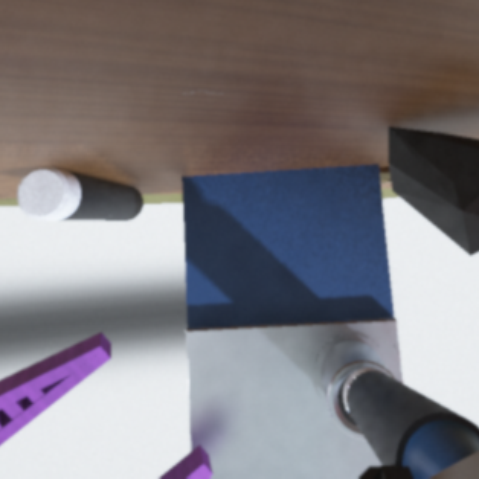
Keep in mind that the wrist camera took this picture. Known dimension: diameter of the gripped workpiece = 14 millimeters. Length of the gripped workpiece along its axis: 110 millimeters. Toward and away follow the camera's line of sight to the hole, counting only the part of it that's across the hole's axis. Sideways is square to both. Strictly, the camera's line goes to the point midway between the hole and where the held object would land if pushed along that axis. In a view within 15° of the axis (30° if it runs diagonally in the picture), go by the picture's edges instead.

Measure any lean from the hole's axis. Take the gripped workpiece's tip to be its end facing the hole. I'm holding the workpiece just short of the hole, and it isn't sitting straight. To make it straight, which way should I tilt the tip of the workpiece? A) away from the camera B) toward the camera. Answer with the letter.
B

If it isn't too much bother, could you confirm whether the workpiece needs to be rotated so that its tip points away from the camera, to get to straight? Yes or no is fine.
No

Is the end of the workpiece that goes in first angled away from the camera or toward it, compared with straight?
away

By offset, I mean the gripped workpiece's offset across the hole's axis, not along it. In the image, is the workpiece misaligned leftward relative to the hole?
No

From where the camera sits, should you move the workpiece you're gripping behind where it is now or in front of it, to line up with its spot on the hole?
Behind
